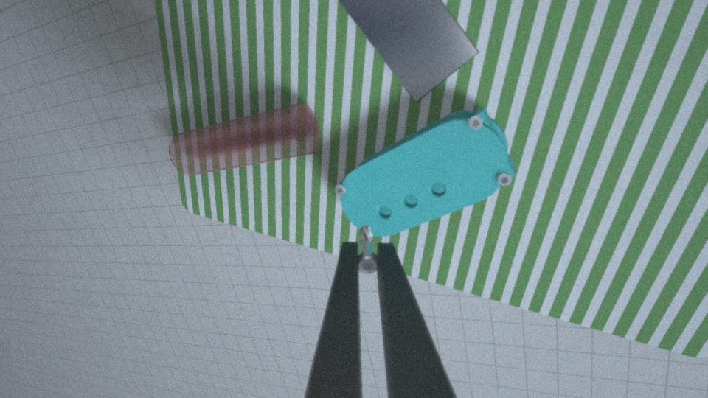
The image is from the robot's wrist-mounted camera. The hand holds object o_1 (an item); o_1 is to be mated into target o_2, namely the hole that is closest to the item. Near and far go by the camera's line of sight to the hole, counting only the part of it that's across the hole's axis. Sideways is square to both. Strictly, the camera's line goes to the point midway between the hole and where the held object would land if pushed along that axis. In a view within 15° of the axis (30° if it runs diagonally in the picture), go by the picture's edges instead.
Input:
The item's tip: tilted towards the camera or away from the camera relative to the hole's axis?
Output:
Away
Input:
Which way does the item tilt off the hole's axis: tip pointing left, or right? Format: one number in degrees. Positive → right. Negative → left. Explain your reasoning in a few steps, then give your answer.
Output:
Tip at [365, 229]
20 mm back along its center line: [367, 253]
If it were straight, that would be at [349, 252]
The difference has a component of 15.1 px right
At about 2.56 px/mm, that's 15.1 / 2.56 = 5.9 mm
Its back end leans asin(5.9 / 20) = 17° that way, so its tip points left
=> -17
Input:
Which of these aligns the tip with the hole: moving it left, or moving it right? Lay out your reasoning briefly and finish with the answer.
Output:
Tip at [365, 229], hole at [383, 212]
Gap along the axis ≈ 20.5 mm
Pushed straight in, it lands at [379, 210]
Its miss has a component of 5.0 px left
Scale that way ≈ 2.07 px/mm
Offset = 5.0 / 2.07 = 2.4 mm
=> Right
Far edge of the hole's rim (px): [380, 217]
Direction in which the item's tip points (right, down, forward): [0.00, -0.39, 0.92]
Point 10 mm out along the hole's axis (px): [377, 221]
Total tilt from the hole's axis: 21 degrees
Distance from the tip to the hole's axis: 2.5 mm
